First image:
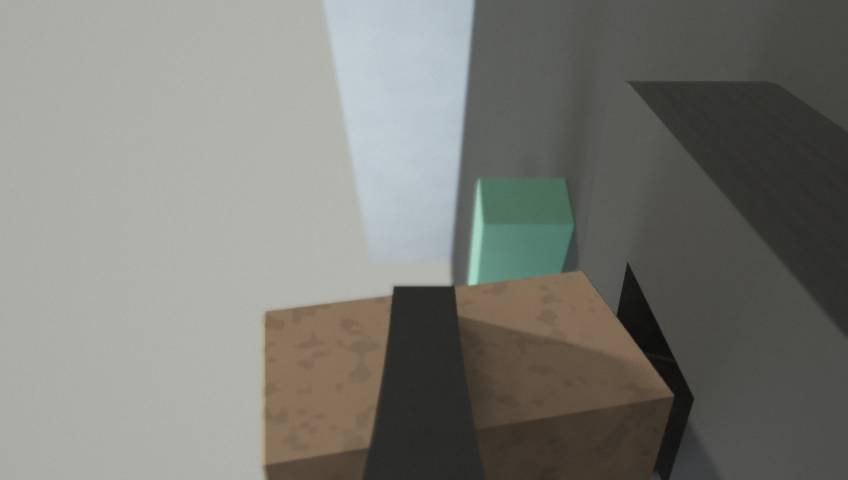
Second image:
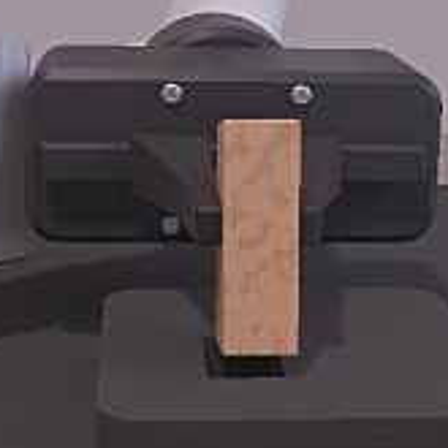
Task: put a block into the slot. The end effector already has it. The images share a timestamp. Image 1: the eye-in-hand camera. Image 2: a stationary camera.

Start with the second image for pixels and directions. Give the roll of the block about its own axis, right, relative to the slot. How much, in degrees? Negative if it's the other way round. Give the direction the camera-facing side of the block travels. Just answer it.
0.0
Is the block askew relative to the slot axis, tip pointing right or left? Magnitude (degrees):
right, 0.9°
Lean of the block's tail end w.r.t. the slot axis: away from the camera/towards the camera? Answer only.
away
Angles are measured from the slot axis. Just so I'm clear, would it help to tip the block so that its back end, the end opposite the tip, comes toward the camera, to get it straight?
Yes
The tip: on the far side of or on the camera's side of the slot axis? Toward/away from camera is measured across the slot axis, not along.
camera's side
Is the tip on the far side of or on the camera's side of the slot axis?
camera's side
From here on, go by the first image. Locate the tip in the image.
(616, 366)
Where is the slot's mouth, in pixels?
(644, 366)
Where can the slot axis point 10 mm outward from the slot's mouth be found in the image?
(574, 366)
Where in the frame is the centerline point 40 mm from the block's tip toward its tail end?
(344, 409)
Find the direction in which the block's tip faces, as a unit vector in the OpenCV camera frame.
[0.98, -0.11, 0.17]
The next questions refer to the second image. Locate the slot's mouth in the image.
(241, 355)
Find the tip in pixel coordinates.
(254, 347)
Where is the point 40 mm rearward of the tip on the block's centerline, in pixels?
(256, 167)
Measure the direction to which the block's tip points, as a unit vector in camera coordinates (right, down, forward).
[-0.01, 1.00, 0.09]
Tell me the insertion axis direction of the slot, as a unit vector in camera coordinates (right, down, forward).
[-0.03, 0.96, 0.29]
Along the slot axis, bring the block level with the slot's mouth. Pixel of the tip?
(254, 359)
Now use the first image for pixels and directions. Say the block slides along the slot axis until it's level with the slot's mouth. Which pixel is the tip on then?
(635, 366)
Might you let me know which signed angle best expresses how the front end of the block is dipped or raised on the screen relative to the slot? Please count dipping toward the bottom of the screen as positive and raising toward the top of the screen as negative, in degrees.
-8.2°
